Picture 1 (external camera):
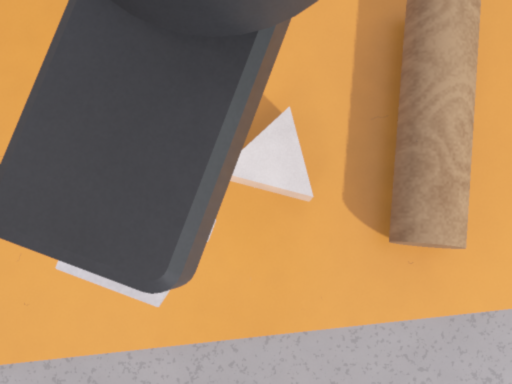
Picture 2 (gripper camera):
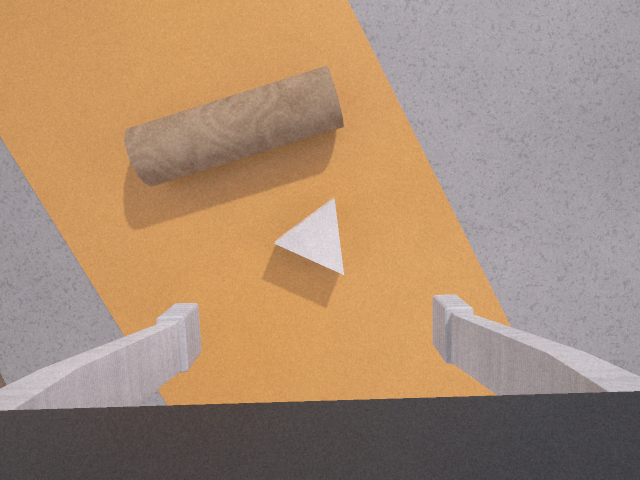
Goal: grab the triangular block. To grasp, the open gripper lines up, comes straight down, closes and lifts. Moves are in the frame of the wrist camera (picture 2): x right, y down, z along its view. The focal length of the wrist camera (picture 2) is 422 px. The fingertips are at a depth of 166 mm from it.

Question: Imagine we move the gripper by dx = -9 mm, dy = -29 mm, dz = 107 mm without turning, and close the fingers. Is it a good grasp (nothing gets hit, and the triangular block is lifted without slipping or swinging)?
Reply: No

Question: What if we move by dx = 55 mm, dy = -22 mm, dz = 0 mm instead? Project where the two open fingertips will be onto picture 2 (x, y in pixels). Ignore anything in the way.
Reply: (339, 272) and (572, 264)

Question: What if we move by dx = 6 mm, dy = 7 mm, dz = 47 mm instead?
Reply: (239, 322) and (420, 316)
